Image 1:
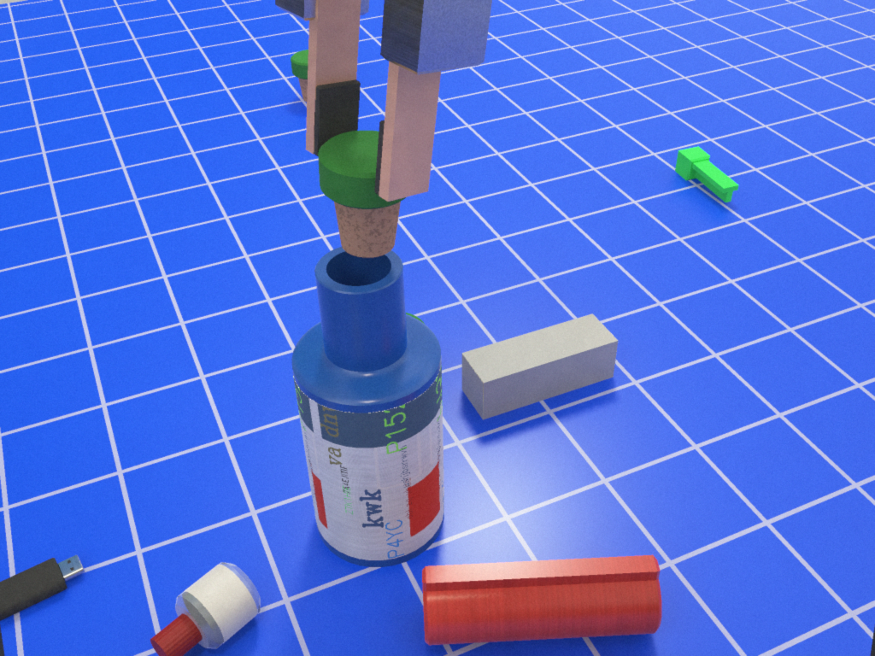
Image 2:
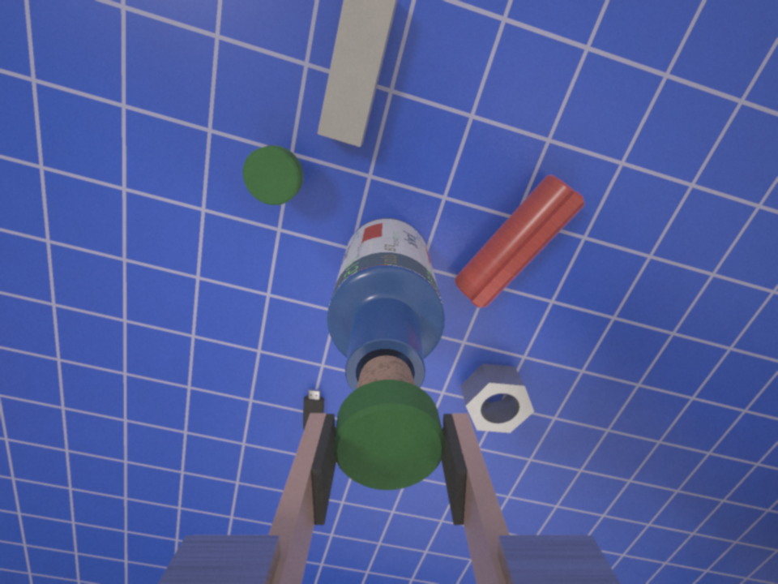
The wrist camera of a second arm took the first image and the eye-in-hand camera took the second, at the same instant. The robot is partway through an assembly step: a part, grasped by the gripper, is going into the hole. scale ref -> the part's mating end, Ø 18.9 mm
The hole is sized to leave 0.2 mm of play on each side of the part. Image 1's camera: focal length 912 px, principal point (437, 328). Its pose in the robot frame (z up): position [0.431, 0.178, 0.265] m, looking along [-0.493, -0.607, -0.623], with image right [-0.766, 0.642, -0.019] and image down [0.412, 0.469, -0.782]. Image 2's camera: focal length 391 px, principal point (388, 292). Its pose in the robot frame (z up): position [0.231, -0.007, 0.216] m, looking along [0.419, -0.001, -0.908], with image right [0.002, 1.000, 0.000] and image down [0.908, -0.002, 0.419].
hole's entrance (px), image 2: (385, 373)
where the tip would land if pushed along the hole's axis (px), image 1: (369, 262)
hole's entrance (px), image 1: (358, 266)
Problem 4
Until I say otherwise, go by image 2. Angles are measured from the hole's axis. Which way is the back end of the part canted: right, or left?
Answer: It's canted right.
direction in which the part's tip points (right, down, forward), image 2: [-0.04, -0.38, 0.92]
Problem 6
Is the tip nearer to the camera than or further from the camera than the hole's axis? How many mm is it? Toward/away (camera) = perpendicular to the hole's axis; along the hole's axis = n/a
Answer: nearer, 3.7 mm
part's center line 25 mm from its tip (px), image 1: (367, 166)
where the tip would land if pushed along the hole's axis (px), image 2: (385, 364)
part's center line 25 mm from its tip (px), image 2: (388, 437)
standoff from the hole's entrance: 7.1 mm
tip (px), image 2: (385, 378)
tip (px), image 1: (367, 242)
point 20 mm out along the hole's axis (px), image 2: (384, 417)
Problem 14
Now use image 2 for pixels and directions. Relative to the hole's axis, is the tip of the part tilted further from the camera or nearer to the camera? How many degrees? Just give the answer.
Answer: further, 2 degrees
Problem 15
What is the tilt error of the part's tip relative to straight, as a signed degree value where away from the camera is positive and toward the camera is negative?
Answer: +2°
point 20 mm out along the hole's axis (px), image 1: (353, 208)
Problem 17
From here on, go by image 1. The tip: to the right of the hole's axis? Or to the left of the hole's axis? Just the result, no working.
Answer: right
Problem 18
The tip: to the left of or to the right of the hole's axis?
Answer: right
